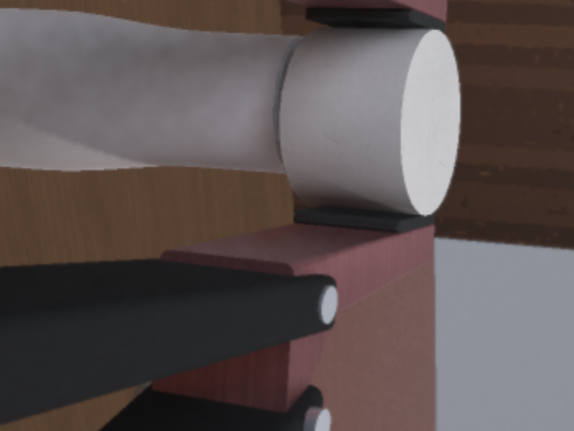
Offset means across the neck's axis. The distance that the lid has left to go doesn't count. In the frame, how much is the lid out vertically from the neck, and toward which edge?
1.7 mm, toward the bottom edge
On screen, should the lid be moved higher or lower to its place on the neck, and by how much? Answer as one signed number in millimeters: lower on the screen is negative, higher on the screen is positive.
+1.7 mm
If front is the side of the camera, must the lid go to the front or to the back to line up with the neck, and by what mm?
To the back, 3.4 mm.
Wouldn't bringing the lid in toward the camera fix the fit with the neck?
No
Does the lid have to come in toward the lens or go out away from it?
out
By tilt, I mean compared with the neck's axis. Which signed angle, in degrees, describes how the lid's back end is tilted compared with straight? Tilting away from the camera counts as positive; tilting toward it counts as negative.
-7°
